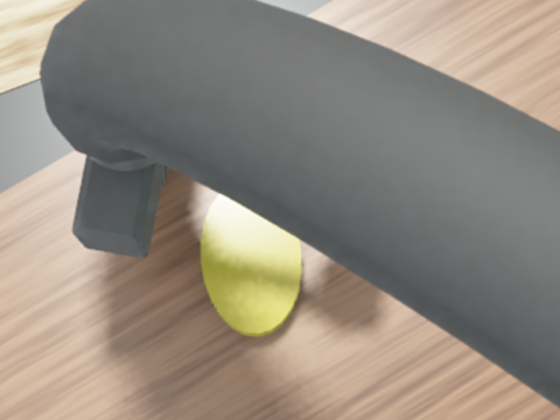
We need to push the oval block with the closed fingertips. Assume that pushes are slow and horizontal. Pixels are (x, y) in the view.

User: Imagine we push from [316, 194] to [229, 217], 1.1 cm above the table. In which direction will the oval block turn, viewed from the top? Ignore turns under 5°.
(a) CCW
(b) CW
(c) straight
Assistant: a
